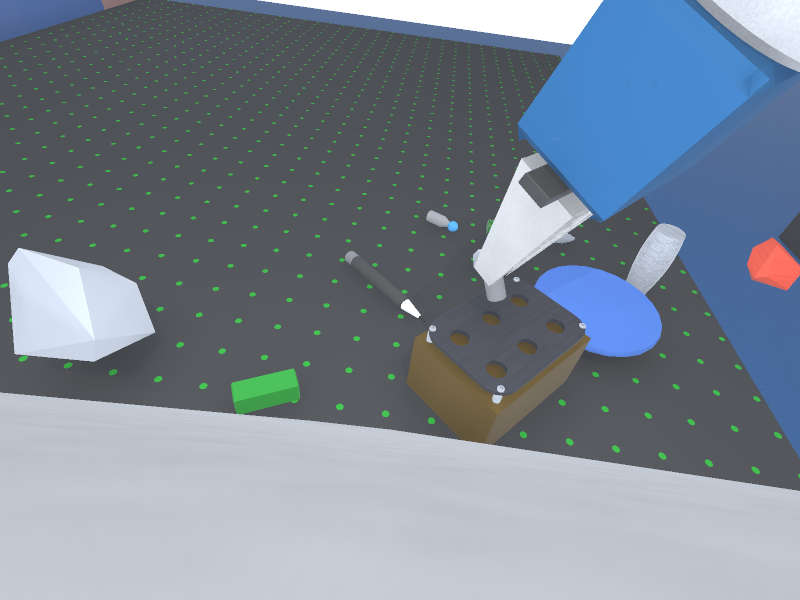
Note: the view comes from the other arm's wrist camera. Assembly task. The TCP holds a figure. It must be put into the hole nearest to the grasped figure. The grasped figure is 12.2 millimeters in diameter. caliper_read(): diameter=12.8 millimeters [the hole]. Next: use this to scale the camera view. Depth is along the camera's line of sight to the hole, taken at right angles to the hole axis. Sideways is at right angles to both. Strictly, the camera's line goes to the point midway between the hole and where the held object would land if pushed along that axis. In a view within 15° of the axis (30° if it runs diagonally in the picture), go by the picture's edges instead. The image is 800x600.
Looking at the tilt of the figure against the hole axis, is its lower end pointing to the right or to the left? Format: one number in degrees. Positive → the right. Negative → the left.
26.0
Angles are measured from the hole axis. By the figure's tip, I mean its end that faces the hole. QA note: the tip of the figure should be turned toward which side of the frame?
Left
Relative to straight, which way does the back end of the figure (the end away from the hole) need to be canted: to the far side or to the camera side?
Camera side
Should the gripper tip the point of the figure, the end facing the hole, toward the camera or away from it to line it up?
Away from it
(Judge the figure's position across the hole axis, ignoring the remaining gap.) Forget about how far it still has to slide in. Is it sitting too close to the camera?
No
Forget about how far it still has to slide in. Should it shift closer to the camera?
Yes
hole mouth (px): (491, 317)
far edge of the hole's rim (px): (493, 311)
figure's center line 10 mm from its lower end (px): (494, 283)
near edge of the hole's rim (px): (489, 324)
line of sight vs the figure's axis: 65.6°
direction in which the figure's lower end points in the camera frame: [0.25, 0.89, 0.37]
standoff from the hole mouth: 11.9 mm
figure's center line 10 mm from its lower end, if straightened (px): (501, 286)
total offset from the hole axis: 6.7 mm
